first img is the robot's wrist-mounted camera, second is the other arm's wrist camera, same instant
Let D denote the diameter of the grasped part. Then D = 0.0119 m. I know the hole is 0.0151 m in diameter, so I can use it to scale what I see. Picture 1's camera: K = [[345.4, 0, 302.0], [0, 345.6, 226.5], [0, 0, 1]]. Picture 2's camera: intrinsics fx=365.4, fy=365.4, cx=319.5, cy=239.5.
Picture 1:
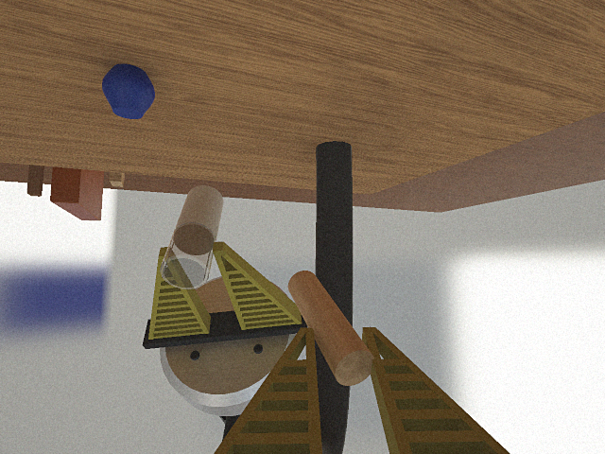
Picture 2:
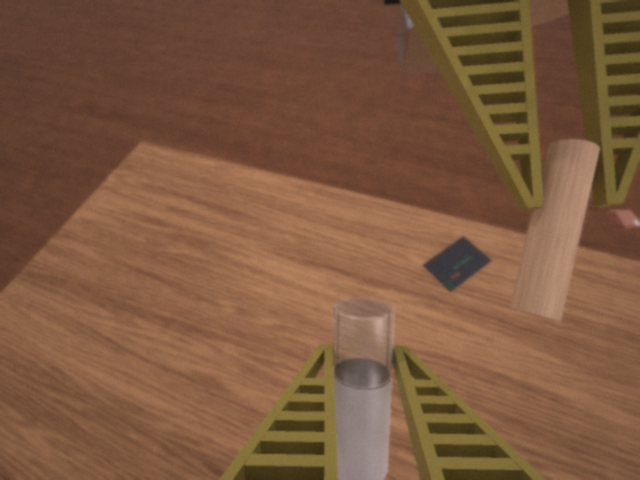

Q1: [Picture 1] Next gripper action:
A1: Swing the grasped part's back end 11.4 deg left and 16.1 deg farther from the camera, pivoting on its tip. Move the grasped part 44.8 mm left. Then slide it straight in.
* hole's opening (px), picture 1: (184, 273)
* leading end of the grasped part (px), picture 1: (302, 284)
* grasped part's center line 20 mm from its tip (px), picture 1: (320, 313)
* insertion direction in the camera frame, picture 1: [-0.08, -0.59, 0.81]
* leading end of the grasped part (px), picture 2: (534, 314)
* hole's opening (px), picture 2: (363, 307)
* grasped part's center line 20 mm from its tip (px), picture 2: (551, 241)
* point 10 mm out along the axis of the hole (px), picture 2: (365, 274)
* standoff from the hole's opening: 2.2 mm
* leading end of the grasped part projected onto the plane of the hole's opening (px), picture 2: (533, 322)
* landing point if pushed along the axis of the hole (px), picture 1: (302, 280)
